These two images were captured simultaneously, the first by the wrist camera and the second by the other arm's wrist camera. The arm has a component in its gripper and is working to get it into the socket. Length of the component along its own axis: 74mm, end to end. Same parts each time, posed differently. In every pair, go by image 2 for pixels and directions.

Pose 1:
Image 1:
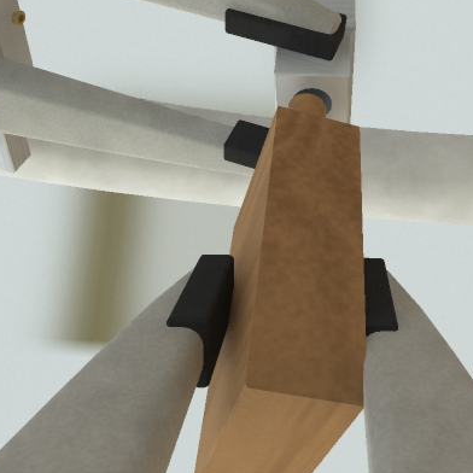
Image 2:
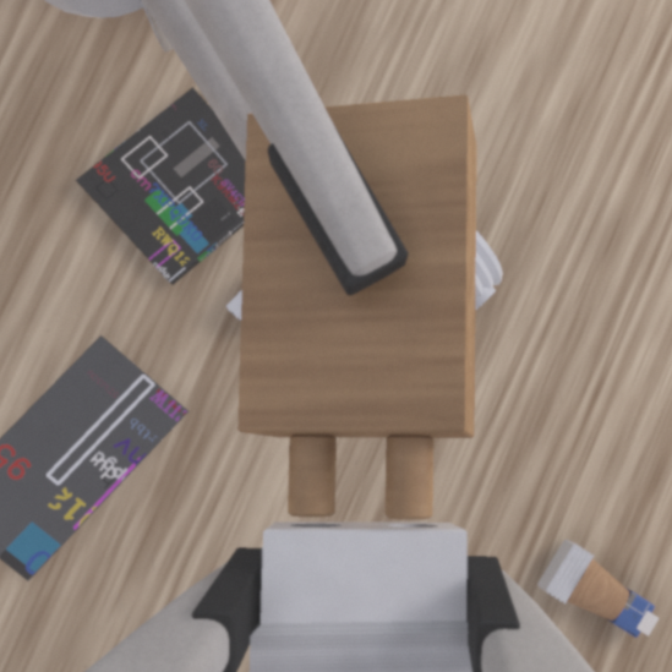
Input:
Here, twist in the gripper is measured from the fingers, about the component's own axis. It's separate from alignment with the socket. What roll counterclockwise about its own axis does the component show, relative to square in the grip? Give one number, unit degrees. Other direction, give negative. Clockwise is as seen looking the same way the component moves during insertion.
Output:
-17

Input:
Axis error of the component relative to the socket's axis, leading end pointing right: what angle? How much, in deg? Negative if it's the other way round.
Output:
0

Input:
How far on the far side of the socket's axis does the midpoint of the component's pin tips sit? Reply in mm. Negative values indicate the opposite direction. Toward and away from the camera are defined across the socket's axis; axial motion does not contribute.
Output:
-3.8
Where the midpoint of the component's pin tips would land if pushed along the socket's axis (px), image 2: (359, 527)

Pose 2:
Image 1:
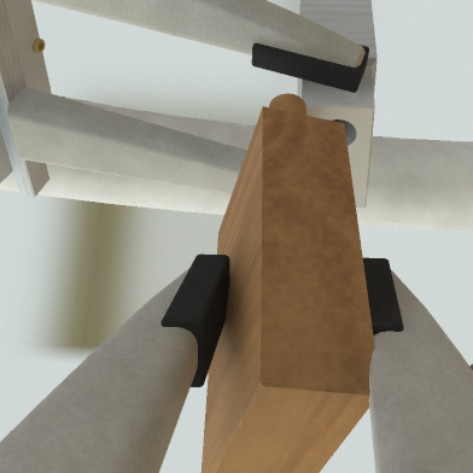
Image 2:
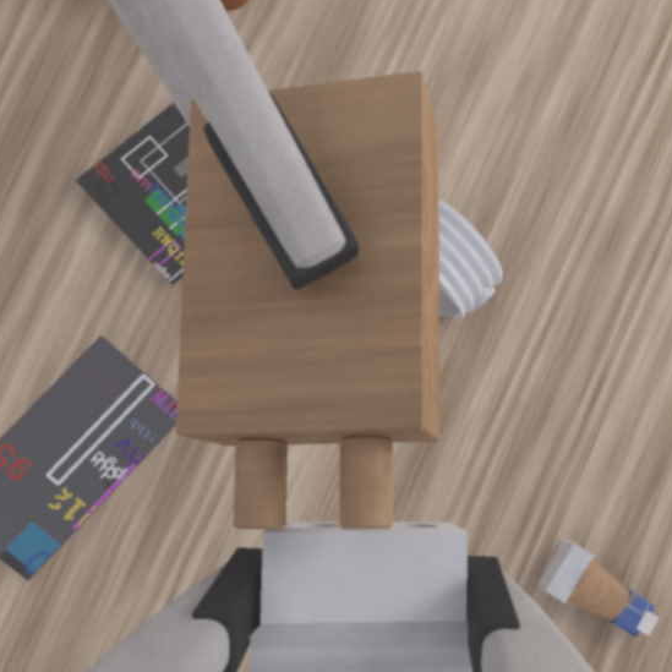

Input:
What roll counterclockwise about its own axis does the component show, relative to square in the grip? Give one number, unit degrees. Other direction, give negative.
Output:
-18

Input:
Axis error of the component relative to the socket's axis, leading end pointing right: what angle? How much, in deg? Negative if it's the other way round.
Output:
0

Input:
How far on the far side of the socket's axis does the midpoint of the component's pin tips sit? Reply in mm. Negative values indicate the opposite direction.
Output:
-14.8
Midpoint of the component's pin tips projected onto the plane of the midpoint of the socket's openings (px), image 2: (311, 532)

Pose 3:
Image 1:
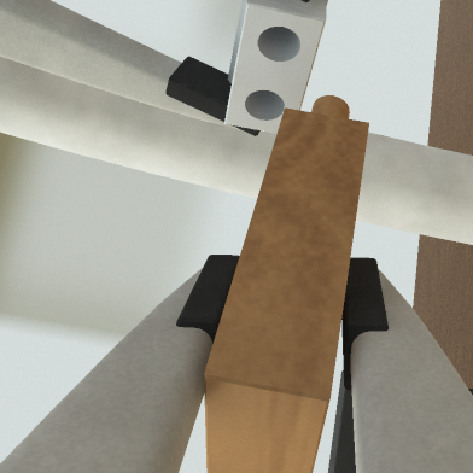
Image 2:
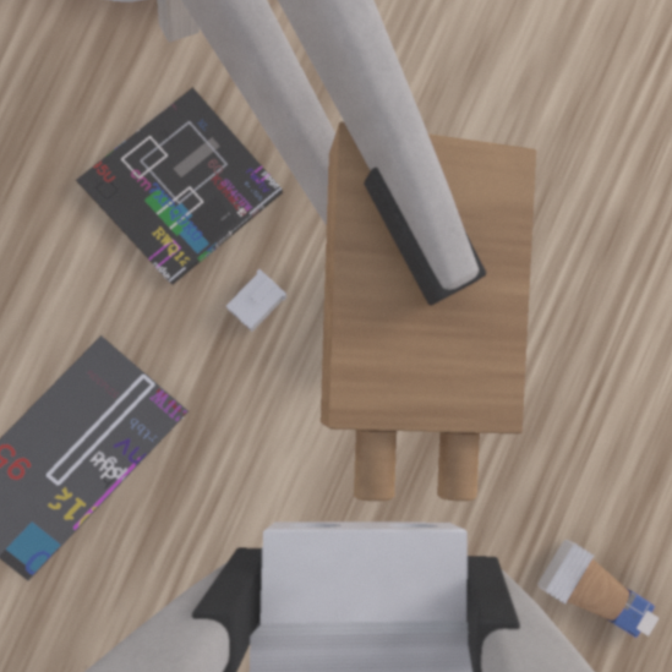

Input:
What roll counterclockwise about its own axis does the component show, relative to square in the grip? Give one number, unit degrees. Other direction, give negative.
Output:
-5

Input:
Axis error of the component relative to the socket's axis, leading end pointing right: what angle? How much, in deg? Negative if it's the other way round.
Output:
-1

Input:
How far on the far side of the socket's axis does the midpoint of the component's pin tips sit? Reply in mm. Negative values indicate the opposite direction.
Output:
+17.1
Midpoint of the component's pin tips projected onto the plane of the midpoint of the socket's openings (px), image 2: (415, 519)

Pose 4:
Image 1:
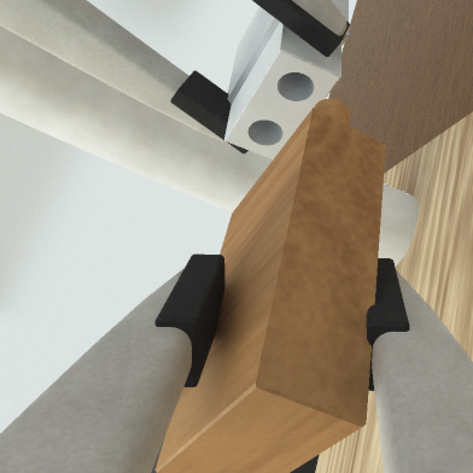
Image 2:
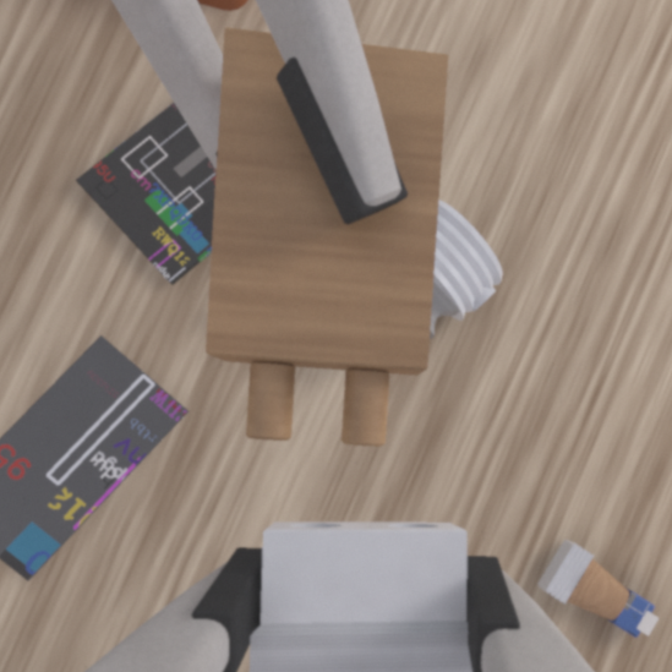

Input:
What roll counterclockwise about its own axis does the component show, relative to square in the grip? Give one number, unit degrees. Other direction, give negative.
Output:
-29

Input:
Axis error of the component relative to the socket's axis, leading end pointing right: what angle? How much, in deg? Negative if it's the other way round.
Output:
-2

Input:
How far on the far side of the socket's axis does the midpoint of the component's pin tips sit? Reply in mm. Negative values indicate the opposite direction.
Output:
+5.4
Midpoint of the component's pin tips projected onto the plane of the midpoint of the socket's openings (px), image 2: (314, 523)
